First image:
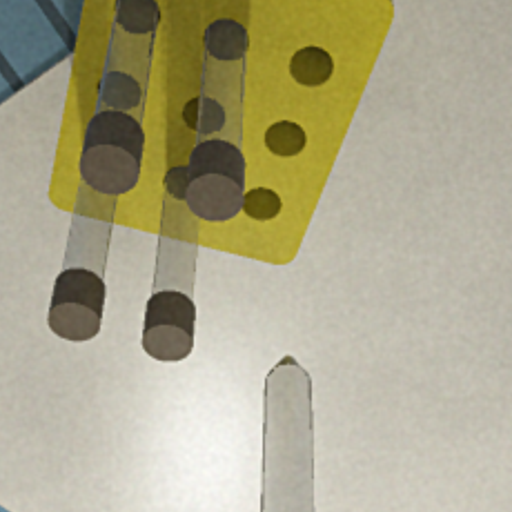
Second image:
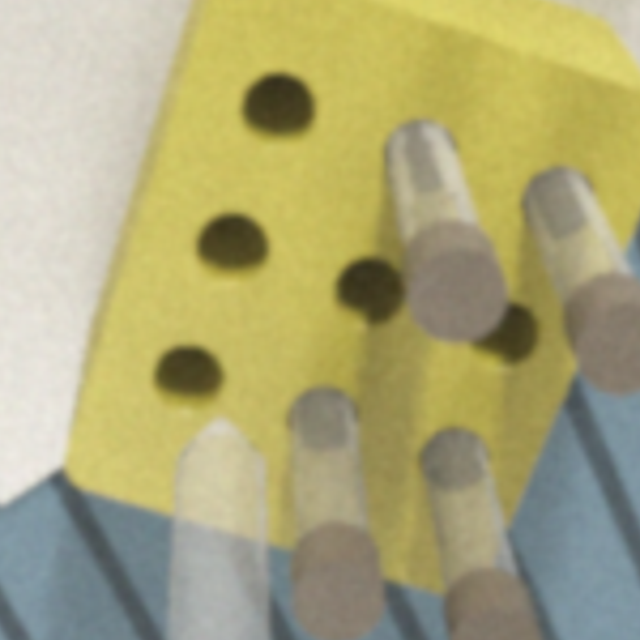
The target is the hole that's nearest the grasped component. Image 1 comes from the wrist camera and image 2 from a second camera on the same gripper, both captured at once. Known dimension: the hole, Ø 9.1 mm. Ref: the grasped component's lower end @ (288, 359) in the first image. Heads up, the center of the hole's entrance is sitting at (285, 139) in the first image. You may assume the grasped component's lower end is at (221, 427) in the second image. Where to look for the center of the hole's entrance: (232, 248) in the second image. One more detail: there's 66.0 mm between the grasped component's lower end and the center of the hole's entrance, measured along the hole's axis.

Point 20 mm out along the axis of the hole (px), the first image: (284, 194)
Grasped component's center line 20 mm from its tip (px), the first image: (287, 426)
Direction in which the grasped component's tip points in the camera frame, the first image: [-0.03, -0.64, 0.77]
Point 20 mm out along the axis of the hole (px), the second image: (231, 300)
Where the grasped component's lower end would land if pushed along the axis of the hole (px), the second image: (226, 226)
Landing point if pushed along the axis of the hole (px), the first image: (288, 150)
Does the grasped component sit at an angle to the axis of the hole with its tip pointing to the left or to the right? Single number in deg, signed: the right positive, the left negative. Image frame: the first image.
0
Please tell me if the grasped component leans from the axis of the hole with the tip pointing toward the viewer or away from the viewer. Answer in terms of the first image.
Away
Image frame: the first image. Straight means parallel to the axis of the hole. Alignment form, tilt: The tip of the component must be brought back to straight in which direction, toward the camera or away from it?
The tip must be brought back 10° toward the camera.
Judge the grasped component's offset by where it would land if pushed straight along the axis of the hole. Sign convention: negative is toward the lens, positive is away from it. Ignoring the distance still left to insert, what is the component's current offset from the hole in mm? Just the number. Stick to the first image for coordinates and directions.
2.9
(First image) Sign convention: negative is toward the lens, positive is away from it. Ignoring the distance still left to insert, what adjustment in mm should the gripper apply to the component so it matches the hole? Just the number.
-2.9
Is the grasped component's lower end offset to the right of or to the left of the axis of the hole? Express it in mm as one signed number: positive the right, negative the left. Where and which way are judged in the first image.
0.8
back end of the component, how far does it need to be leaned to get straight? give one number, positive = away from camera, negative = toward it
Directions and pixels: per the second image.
-10°
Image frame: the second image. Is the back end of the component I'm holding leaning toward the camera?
No.
